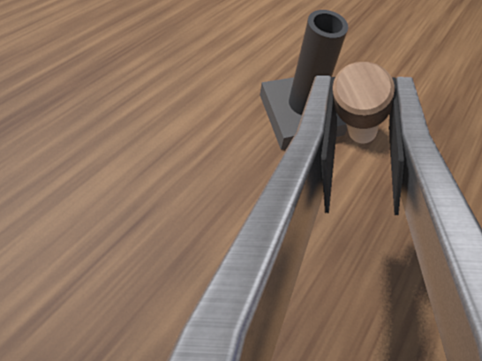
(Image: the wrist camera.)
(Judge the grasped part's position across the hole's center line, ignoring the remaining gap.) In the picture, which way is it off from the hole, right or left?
right
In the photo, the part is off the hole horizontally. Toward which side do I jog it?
The left side
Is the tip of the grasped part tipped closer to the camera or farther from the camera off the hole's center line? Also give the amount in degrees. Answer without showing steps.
Farther, 16°
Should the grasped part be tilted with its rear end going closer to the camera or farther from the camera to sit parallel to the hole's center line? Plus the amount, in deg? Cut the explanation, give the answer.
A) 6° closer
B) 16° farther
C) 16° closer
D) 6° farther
B
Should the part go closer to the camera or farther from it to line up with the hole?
Farther
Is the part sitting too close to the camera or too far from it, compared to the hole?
Too close
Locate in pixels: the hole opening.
(328, 23)
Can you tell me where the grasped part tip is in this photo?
(362, 129)
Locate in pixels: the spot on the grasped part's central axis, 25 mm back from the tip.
(363, 91)
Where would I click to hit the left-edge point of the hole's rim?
(314, 17)
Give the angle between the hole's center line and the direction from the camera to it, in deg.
51°
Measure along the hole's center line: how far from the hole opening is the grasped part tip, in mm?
2.6 mm
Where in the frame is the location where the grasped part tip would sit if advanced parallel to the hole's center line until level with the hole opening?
(360, 134)
